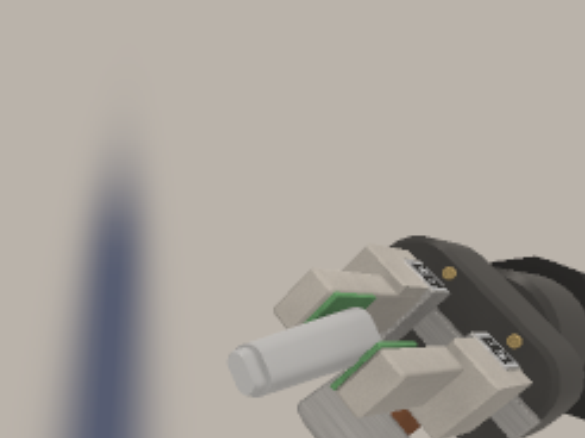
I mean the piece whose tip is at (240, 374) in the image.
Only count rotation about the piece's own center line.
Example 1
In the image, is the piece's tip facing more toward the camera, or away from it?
Toward
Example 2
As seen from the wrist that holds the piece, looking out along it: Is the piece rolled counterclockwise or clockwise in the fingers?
Counterclockwise
